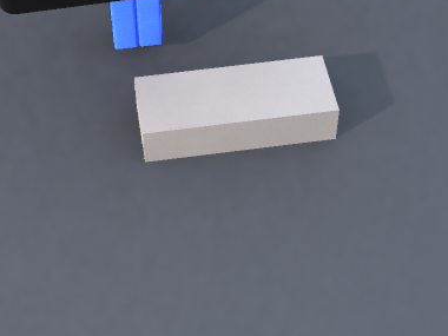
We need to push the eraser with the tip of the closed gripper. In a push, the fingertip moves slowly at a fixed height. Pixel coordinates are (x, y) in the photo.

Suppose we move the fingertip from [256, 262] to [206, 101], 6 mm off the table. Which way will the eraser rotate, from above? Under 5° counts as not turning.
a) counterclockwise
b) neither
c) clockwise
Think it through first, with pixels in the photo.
In the photo, it goes mostly up.
The center of mass is at [234, 108].
The push's line passes left of the center of mass.
Pushing up, left of the center of mass, turns it clockwise.
Answer: c
